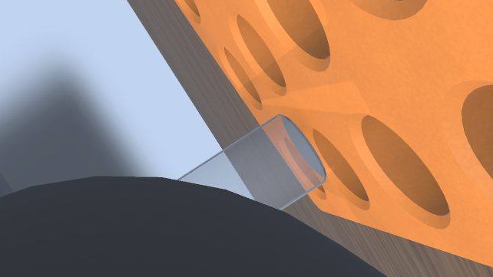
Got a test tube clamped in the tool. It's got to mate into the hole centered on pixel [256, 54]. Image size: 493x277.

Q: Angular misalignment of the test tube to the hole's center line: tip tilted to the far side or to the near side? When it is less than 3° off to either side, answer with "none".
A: none
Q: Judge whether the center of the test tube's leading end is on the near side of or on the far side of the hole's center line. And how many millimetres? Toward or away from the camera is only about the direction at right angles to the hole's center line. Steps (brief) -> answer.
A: Tip at (303, 146), hole at (256, 54)
Gap along the axis ≈ 3.4 mm
Pushed straight in, it lands at (312, 140)
Its miss has a component of 2.7 px to the far side
Scale that way ≈ 0.83 px/mm
Offset = 2.7 / 0.83 = 3.3 mm
Final answer: Far side, 3.3 mm
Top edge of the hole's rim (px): (231, 19)
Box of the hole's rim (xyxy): [231, 17, 282, 90]
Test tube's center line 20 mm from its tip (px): (247, 182)
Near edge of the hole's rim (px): (263, 44)
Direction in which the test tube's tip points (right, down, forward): [0.84, -0.55, -0.06]
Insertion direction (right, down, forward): [0.83, -0.56, -0.03]
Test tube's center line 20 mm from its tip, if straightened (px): (248, 183)
